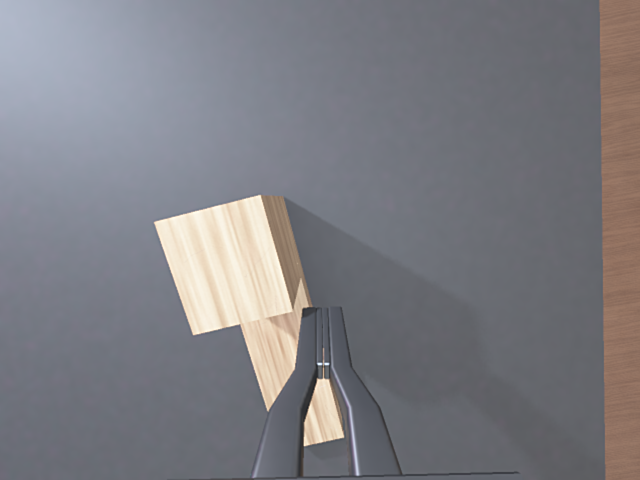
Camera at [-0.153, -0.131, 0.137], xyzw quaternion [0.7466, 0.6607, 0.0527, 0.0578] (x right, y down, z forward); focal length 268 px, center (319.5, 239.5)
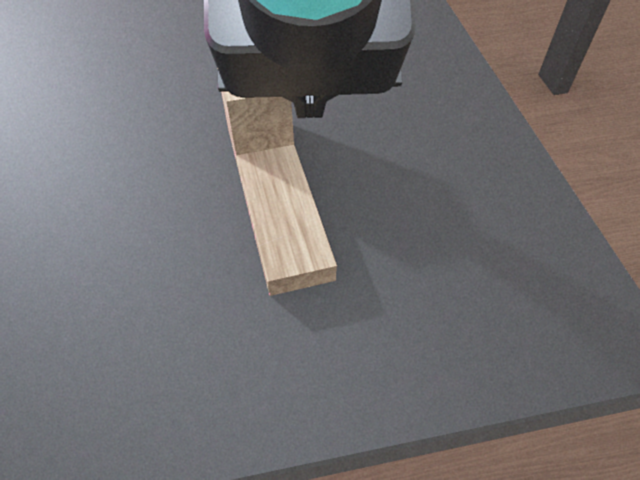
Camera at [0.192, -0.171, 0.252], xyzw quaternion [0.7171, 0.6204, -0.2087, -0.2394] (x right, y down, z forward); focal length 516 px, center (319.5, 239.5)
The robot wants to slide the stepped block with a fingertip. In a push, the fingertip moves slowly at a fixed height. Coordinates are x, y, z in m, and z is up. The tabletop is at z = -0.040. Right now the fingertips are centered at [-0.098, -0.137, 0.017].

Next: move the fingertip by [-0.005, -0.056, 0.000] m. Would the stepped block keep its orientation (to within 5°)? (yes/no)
yes
